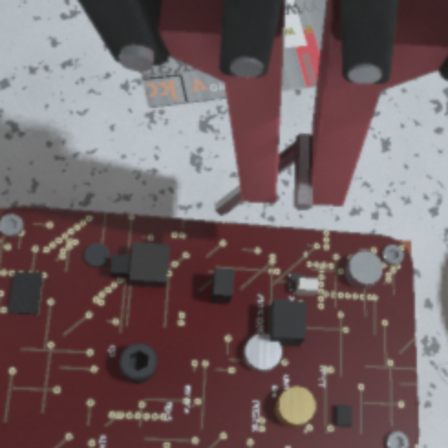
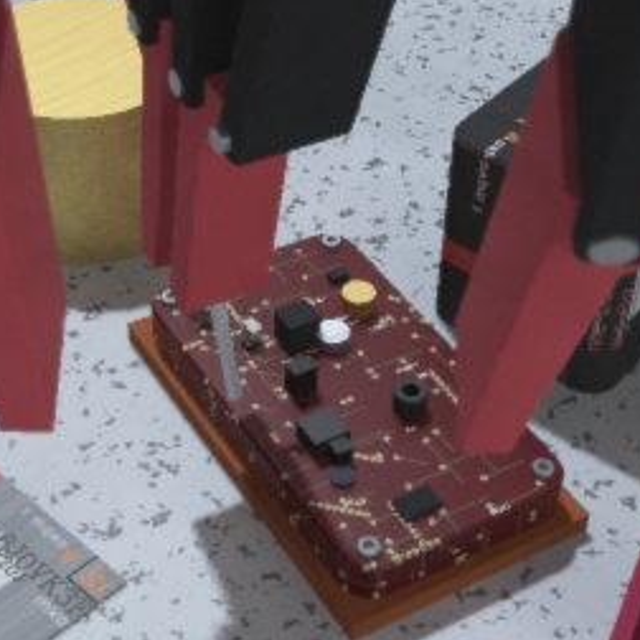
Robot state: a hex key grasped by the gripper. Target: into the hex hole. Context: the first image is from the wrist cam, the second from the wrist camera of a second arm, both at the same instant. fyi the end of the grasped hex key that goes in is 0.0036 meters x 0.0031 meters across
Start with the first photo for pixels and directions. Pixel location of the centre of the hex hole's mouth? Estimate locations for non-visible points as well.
[138, 360]
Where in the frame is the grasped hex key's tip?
[220, 209]
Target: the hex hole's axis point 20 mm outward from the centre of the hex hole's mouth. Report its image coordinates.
[143, 336]
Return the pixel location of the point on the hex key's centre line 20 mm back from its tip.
[262, 176]
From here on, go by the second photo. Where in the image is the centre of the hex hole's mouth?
[410, 390]
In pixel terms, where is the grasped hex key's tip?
[236, 396]
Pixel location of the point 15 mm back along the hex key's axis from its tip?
[223, 333]
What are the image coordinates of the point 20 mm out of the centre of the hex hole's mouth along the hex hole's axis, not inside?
[417, 319]
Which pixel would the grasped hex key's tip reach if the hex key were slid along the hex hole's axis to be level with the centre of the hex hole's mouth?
[236, 402]
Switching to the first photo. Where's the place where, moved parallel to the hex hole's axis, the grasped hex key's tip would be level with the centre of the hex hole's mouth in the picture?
[219, 211]
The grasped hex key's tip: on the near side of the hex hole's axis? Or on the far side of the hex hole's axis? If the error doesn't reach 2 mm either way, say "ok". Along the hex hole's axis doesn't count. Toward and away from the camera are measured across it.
far side
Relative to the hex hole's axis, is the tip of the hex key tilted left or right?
left
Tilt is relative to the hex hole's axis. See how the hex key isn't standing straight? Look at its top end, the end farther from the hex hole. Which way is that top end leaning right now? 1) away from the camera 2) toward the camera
1
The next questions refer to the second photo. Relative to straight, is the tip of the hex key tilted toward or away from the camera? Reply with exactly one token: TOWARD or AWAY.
TOWARD
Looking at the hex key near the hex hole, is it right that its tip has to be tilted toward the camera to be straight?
No
